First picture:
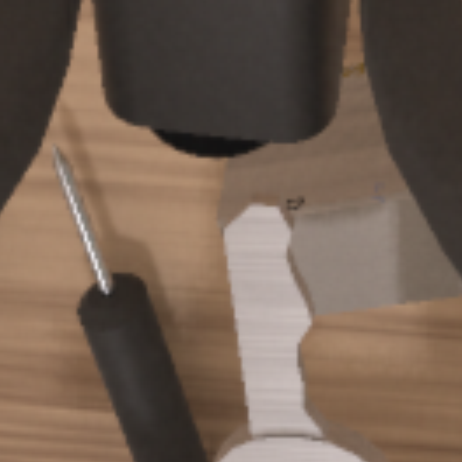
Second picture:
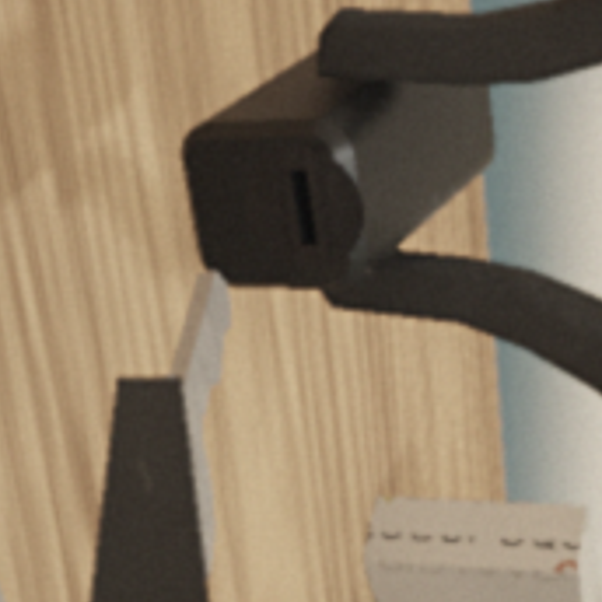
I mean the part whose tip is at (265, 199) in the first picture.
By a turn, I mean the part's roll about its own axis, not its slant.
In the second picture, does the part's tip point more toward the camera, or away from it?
away
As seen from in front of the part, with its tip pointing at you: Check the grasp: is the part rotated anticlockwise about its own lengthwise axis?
no
